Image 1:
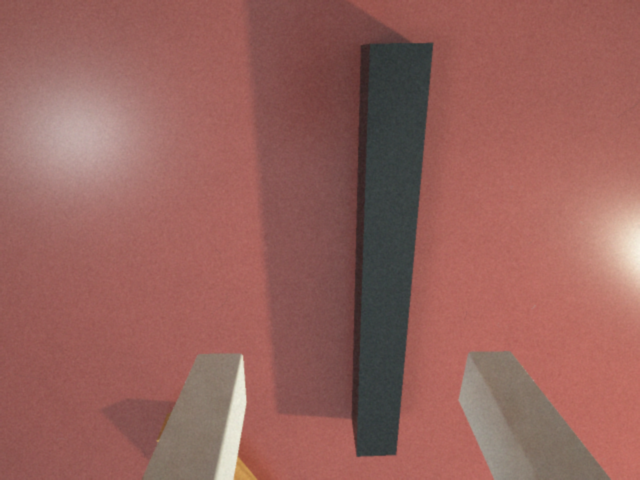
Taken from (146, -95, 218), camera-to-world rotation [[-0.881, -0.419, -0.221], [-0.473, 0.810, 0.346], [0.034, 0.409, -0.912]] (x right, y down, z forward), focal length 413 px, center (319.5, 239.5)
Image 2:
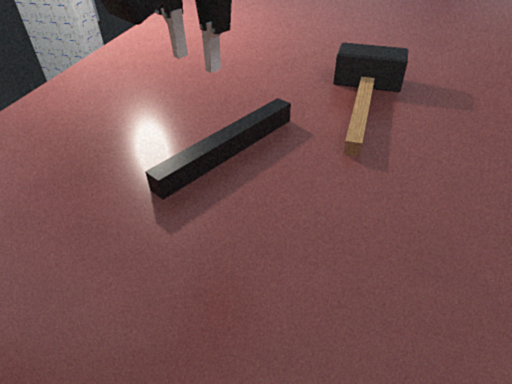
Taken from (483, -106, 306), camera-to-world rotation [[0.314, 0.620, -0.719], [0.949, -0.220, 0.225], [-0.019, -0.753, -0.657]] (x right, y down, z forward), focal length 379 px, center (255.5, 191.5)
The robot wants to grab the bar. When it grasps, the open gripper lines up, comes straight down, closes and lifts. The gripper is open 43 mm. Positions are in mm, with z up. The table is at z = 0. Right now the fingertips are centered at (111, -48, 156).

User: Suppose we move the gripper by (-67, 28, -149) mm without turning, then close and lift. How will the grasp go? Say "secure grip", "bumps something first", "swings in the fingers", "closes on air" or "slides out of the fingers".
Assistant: bumps something first

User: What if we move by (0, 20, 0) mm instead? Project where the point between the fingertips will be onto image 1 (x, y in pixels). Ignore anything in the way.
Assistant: (307, 443)

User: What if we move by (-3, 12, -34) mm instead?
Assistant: (329, 327)

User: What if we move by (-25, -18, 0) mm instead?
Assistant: (511, 358)

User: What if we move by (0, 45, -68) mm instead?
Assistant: (275, 334)

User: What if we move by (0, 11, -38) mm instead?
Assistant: (322, 309)

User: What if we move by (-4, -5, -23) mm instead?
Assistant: (368, 303)

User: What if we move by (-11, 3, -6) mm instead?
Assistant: (390, 387)
